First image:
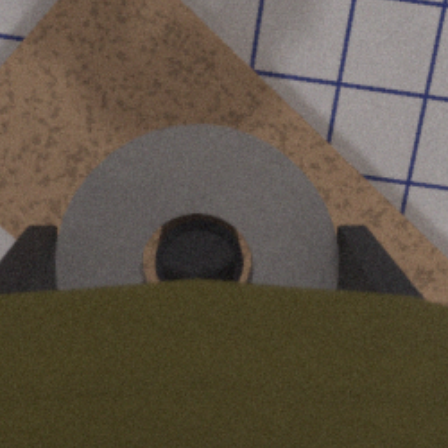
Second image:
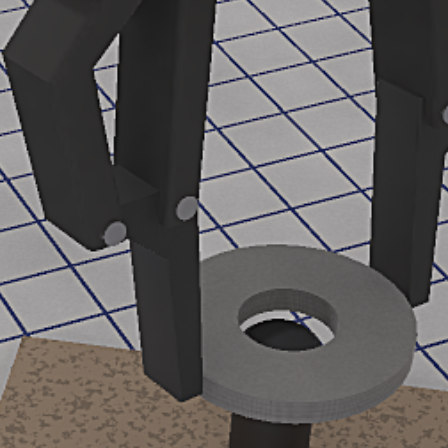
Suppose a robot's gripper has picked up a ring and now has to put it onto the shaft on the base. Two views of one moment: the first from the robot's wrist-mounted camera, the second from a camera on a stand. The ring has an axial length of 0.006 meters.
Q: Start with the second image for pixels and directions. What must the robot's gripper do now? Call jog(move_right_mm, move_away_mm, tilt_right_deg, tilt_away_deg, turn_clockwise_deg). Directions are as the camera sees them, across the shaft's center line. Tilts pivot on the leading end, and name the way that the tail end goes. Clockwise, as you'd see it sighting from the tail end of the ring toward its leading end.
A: jog(-1.1, 0.6, 0, 0, 0)
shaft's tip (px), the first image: (199, 265)
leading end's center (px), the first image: (197, 259)
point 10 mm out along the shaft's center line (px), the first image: (199, 282)
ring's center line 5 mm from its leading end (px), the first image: (197, 267)
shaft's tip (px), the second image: (280, 339)
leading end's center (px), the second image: (285, 341)
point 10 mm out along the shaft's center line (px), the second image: (285, 300)
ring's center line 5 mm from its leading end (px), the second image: (288, 321)
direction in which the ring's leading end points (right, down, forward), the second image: [0.01, 0.74, 0.67]
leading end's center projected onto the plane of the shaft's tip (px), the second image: (285, 342)
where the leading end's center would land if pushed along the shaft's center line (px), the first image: (197, 259)
